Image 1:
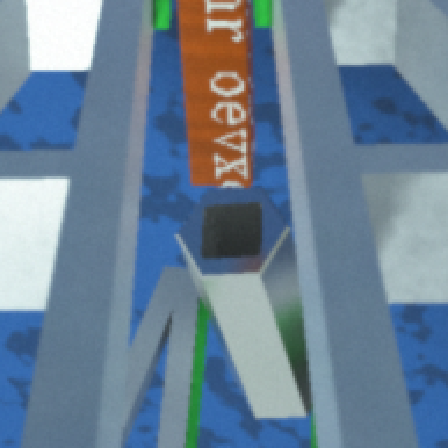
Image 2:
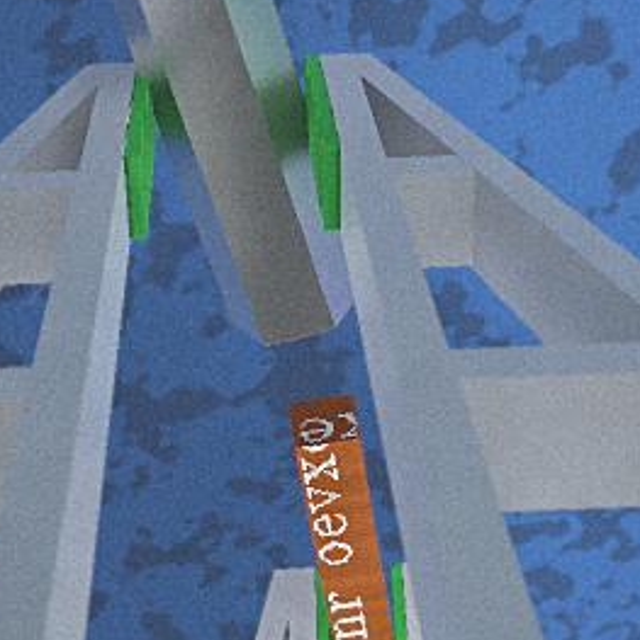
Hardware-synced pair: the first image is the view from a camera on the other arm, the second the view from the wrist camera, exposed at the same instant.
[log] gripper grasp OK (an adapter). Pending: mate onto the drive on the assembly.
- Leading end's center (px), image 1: (231, 230)
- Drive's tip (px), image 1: (223, 162)
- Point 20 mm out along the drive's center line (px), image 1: (229, 281)
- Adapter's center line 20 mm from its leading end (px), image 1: (261, 316)
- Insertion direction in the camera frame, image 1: [-0.04, -0.80, -0.60]
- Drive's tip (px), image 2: (323, 420)
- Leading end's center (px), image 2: (299, 308)
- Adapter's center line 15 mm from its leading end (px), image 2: (250, 167)
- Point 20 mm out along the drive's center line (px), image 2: (293, 254)
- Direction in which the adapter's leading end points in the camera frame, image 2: [0.31, 0.88, 0.36]
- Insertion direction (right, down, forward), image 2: [0.17, 0.85, 0.50]
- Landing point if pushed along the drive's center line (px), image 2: (318, 410)
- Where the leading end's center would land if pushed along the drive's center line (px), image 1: (228, 151)
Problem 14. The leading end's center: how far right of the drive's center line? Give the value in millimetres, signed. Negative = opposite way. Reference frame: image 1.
0.5
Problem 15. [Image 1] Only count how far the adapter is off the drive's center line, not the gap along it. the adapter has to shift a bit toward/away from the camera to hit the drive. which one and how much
toward, 1.5 mm
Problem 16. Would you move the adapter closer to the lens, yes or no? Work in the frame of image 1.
Yes
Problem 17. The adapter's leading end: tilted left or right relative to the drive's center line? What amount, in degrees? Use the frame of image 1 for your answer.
9 degrees left
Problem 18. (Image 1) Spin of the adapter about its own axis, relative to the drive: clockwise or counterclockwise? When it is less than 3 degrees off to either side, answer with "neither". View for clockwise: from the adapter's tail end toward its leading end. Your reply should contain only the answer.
neither
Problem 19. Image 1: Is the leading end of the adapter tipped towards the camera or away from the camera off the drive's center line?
Towards
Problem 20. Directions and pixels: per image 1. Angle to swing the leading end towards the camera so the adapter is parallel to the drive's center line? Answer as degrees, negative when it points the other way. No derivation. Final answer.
-7
